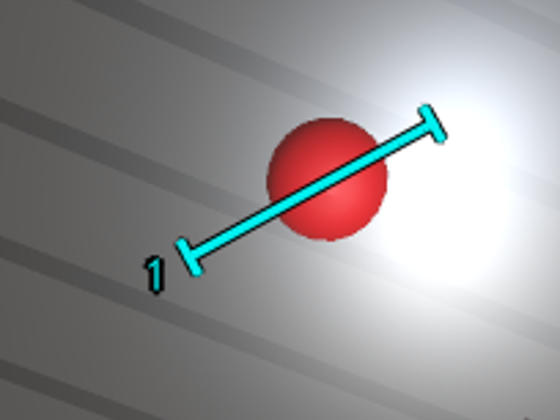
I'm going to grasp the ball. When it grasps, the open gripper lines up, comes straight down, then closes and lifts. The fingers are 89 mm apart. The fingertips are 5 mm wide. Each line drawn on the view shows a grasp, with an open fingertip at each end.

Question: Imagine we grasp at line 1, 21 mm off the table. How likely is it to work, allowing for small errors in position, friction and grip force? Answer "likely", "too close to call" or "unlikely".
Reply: likely
